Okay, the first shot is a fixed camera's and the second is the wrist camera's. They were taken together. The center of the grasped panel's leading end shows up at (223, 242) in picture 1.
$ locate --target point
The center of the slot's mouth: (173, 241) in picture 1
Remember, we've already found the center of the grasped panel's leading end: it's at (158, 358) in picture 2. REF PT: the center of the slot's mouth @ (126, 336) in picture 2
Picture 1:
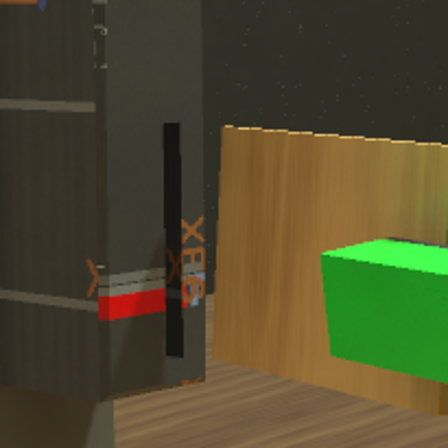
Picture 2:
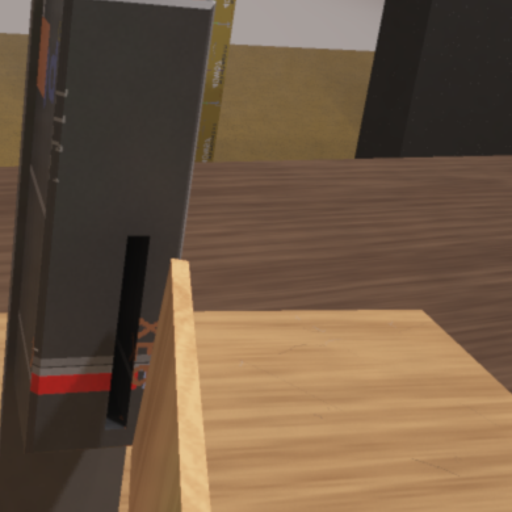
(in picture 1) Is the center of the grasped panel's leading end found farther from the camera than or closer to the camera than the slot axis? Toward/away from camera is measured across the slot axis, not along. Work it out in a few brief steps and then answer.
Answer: Picture 1: tip at (223, 242), slot at (173, 241)
Picture 2: tip at (158, 358), slot at (126, 336)
Let g be the gap along the axis, d the offset away from picture 1's camera, and s the offset downward in picture 1
s ≈ -0.7 mm
In picture 1 it looks 8.4 mm out along the axis: 0.73 g + 0.68 d = 8.4
In picture 2 it looks 3.7 mm across the axis (right is positive): 0.82 d - 0.57 s = 3.7
Solving: g = 7.8 mm, d = 4.0 mm
Final answer: Farther
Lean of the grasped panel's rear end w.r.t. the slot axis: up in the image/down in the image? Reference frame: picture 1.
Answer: Down
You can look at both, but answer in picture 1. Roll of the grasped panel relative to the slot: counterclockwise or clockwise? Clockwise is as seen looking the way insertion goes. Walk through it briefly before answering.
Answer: Across its tip, its midline runs from (218, 358) to (228, 126)
Matched to the slot, that would run from (225, 357) to (222, 126)
So it's rolled about 4° clockwise
Final answer: Clockwise
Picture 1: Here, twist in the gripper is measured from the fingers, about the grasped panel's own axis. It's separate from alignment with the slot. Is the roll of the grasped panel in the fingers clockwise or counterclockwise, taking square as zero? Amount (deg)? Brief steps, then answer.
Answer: Across its tip, its midline runs from (218, 358) to (228, 126)
Square in the fingers, that would run from (236, 355) to (210, 128)
So it's rolled about 11° clockwise
Final answer: Clockwise, 11°
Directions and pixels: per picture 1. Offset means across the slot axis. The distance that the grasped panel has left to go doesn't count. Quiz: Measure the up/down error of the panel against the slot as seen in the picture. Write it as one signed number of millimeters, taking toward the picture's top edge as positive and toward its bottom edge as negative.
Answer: +0.7 mm
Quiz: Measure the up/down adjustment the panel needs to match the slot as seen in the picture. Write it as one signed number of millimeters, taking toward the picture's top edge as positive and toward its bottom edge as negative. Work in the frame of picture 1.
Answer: -0.7 mm
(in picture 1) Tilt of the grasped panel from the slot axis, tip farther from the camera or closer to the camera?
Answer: Farther
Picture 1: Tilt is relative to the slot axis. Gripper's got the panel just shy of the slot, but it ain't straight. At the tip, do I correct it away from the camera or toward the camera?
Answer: Toward
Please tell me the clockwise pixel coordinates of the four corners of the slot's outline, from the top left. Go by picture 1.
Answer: (162, 123), (180, 122), (183, 358), (166, 361)
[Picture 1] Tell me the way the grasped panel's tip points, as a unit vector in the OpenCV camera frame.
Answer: [-0.46, -0.08, 0.88]
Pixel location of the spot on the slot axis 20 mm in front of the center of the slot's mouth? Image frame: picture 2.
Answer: (154, 403)
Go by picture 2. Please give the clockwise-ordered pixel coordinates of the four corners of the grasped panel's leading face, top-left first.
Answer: (171, 257), (188, 260), (147, 452), (131, 450)
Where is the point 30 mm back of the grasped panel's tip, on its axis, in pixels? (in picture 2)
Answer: (159, 478)
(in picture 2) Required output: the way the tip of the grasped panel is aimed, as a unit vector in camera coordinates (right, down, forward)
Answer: [0.00, -0.25, 0.97]
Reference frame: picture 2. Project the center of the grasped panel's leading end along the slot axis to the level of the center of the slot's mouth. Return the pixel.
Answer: (148, 335)
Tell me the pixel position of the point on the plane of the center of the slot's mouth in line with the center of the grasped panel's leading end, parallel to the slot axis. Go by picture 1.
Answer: (189, 239)
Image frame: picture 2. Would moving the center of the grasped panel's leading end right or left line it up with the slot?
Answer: Left
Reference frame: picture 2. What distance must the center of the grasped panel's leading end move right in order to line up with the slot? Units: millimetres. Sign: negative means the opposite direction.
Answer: -3.6
